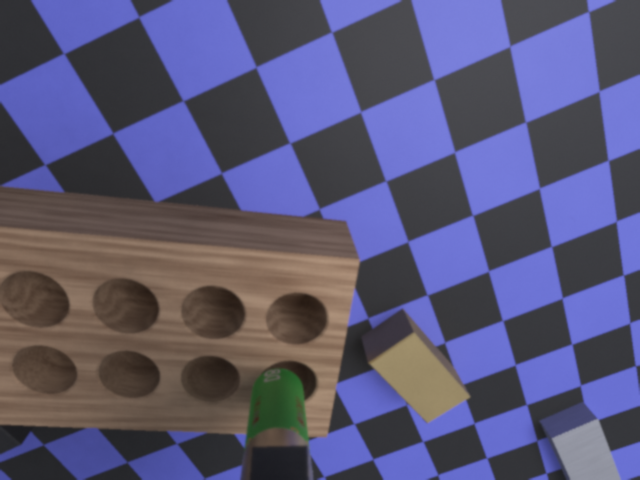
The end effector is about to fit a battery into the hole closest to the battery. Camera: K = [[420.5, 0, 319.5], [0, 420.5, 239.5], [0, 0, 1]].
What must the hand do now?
Swing the battery's rear end 16 degrees further from the camera, pivoting on its tip. Shift the battery 3.8 mm to the right and 1.1 mm nearer to the camera. Then guide it straight in.
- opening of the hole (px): [288, 384]
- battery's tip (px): [277, 392]
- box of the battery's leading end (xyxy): [251, 368, 303, 415]
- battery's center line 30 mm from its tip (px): [277, 442]
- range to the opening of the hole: 16.2 cm
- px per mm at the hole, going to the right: 2.8
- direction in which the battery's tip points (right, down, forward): [-0.09, -0.13, 0.99]
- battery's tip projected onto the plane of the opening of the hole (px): [277, 387]
